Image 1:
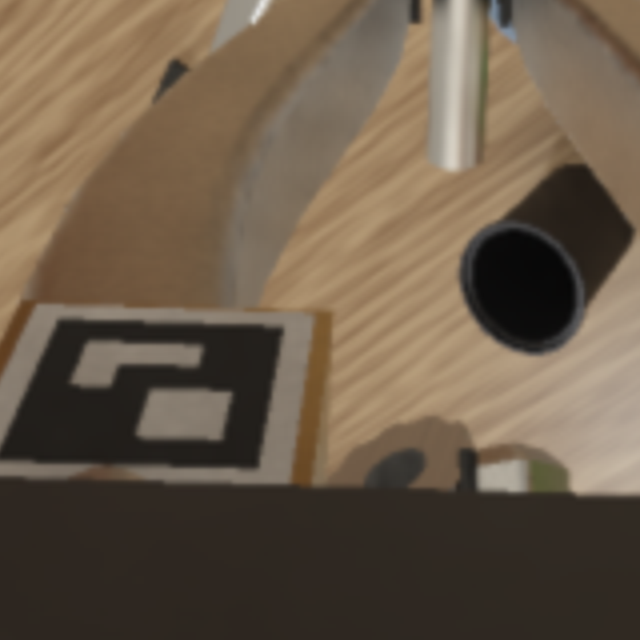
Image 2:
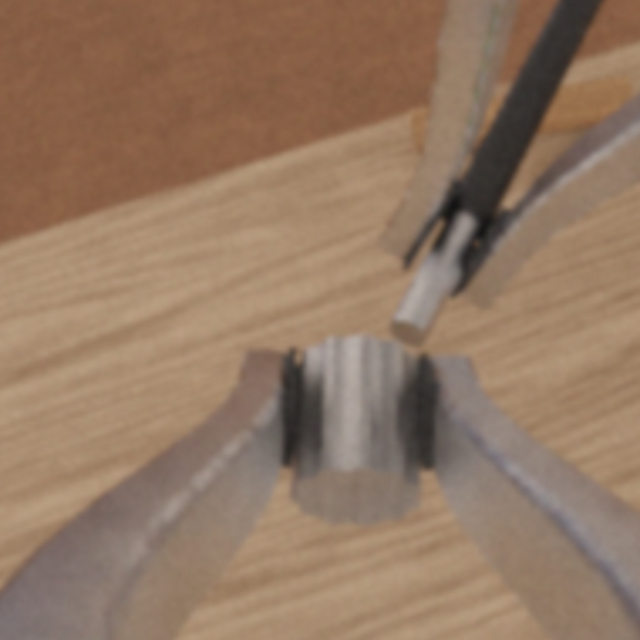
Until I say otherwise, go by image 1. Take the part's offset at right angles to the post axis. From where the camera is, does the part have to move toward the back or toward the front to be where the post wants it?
back
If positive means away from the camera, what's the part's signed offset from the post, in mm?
-22.7 mm
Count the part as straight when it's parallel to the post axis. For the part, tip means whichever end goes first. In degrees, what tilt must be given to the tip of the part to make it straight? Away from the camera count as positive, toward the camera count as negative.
-3.5°
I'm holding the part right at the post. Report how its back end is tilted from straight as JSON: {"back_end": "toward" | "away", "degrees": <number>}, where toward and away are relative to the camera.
{"back_end": "toward", "degrees": 3.5}
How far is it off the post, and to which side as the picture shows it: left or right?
5.5 mm to the left
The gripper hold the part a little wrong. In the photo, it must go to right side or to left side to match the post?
Right side
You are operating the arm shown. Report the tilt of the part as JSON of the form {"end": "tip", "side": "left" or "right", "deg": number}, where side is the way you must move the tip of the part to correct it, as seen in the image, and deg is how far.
{"end": "tip", "side": "right", "deg": 23.3}
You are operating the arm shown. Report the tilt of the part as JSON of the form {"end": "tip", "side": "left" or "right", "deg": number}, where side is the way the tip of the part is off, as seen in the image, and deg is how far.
{"end": "tip", "side": "left", "deg": 23.3}
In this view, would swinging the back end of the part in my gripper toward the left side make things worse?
No
